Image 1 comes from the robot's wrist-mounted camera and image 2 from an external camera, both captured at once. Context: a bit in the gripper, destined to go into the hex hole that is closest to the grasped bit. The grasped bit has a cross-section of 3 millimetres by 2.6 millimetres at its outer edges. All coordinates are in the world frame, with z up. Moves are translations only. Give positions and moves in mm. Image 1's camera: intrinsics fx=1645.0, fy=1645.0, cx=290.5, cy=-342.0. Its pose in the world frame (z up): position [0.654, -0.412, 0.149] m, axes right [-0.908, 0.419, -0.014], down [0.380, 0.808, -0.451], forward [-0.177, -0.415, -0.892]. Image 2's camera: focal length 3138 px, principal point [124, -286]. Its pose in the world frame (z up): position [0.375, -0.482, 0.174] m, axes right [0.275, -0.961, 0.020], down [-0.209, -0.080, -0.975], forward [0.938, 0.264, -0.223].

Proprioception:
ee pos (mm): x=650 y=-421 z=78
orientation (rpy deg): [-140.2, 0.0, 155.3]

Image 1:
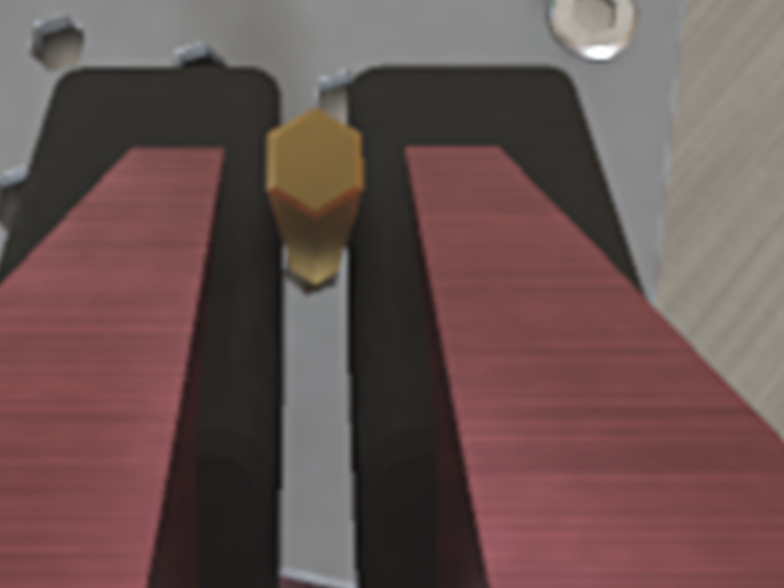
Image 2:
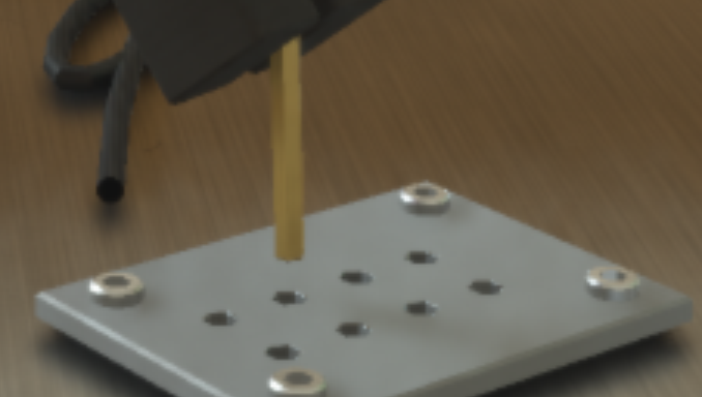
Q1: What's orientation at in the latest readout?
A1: [-140.2, 0.0, 155.3]
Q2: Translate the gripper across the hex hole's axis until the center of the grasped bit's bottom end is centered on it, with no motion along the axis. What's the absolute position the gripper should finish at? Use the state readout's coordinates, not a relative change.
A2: x=650 y=-421 z=78
